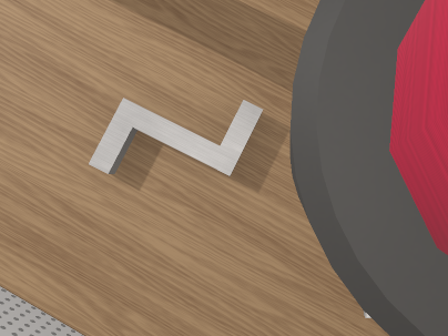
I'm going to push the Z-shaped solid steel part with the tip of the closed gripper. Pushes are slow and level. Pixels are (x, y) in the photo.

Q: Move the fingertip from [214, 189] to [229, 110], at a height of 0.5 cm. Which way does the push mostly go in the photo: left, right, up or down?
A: up

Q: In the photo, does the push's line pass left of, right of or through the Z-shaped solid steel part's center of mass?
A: Right of it

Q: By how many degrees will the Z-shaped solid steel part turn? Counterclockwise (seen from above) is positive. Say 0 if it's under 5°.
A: 41
